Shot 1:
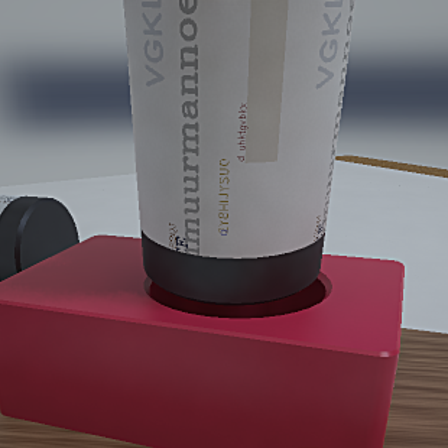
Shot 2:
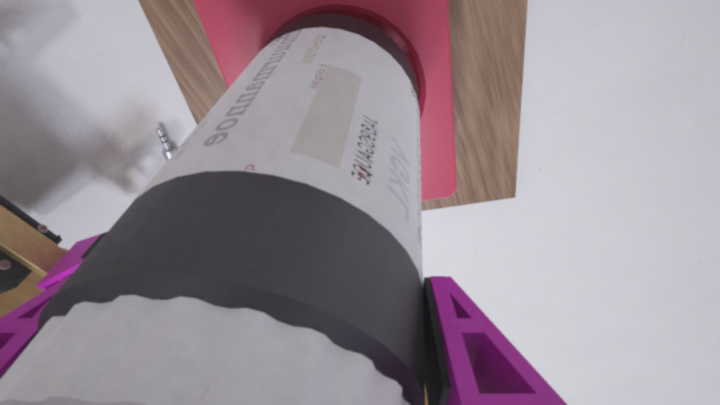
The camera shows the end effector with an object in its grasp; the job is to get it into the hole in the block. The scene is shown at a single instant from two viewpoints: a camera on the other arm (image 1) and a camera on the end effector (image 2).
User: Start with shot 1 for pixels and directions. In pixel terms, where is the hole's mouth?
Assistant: (237, 281)
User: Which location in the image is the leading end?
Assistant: (231, 265)
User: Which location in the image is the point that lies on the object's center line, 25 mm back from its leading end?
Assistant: (233, 198)
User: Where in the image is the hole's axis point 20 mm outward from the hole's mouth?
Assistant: (238, 228)
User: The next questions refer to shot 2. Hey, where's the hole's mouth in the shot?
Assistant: (340, 98)
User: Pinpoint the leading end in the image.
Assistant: (336, 100)
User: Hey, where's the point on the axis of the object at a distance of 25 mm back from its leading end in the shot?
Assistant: (325, 132)
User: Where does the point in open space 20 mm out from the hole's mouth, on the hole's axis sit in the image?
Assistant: (338, 118)
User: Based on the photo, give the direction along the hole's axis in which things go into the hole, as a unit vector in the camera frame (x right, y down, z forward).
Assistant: [0.00, -0.59, 0.80]
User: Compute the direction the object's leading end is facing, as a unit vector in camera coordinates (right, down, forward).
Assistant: [0.11, -0.64, 0.76]
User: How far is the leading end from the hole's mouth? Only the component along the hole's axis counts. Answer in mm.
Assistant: 6 mm
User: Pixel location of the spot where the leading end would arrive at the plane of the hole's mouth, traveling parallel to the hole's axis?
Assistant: (337, 94)
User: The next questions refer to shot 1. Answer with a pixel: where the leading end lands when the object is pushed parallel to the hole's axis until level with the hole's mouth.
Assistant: (231, 281)
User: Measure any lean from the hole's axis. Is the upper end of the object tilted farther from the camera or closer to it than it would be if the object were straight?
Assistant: closer
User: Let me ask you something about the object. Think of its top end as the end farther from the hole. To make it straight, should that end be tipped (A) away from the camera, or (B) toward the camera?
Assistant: A
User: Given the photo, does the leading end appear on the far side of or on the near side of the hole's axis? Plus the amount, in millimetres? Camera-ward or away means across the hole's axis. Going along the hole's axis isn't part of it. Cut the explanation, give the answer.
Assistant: 0 mm
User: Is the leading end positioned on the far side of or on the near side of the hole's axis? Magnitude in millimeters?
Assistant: 0 mm
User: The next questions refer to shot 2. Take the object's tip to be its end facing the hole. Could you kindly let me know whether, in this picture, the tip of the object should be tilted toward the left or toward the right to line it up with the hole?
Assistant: The tip should be tilted toward the left.
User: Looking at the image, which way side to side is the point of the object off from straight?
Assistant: Right
